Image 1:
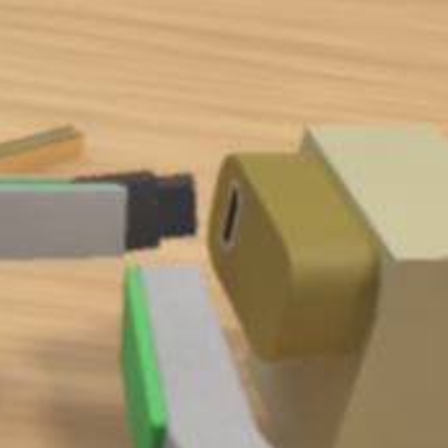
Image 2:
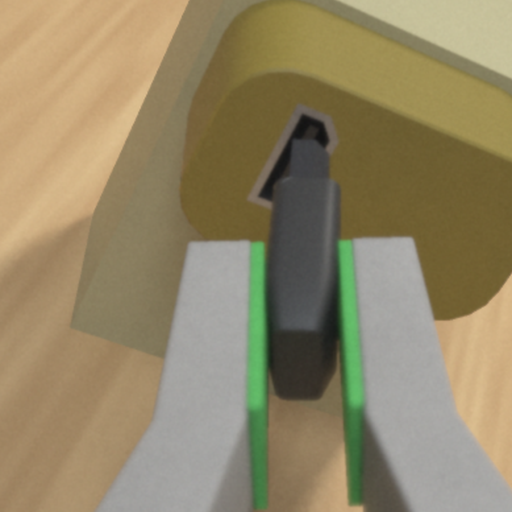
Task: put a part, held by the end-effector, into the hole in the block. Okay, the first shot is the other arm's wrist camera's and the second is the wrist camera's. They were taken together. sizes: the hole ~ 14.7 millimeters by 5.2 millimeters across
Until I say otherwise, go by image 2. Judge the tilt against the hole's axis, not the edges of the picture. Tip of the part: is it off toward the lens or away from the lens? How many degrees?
Toward the lens, 5°
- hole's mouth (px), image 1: (231,217)
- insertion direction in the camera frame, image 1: [0.97, -0.05, 0.24]
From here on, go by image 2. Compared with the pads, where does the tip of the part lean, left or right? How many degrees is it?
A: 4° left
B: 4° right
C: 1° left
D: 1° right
B
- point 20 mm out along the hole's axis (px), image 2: (296,252)
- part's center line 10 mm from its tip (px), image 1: (150,209)
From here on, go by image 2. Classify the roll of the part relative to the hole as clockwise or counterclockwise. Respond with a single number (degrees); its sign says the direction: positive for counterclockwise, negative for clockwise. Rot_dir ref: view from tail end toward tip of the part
26
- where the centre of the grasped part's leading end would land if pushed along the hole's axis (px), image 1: (235,204)
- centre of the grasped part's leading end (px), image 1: (194,204)
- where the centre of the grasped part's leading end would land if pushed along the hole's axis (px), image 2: (311,141)
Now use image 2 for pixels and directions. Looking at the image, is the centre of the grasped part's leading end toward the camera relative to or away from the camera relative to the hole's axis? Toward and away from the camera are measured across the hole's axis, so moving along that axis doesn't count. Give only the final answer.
toward
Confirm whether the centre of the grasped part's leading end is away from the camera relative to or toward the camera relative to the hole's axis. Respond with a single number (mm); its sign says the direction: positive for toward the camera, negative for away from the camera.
3.3
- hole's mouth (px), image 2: (296,162)
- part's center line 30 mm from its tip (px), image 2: (299,353)
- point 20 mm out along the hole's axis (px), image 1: (146,219)
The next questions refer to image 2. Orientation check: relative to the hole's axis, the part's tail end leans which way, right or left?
left
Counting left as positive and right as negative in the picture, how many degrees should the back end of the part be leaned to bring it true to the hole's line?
-3°
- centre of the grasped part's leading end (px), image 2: (312,182)
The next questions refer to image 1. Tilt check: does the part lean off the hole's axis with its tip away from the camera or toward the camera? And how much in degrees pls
toward, 4°
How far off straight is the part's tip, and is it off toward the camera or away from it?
4°, toward the camera
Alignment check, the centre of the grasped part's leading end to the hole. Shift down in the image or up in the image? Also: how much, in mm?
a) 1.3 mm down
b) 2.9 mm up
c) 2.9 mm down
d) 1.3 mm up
c
